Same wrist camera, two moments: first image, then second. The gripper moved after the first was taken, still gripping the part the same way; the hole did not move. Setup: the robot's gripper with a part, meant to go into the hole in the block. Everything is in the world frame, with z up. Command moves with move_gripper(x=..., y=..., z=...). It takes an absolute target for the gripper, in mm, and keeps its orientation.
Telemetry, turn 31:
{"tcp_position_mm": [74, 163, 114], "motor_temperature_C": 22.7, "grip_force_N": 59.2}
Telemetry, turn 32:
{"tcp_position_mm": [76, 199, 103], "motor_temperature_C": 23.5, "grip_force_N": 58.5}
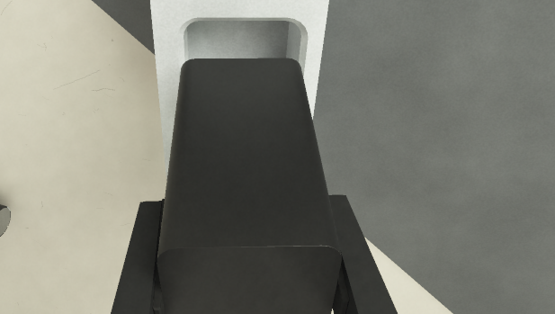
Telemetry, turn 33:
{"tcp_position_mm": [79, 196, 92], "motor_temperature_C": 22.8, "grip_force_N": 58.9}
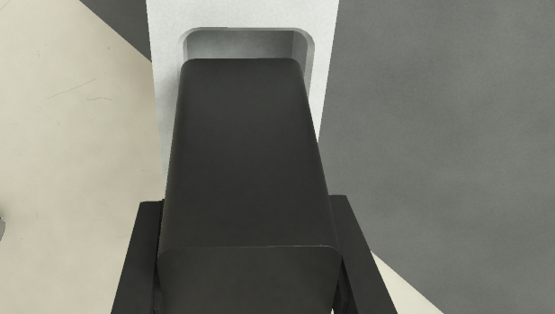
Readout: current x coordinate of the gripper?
79 mm
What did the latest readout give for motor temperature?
22.8 C
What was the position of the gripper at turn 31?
[74, 163, 114]
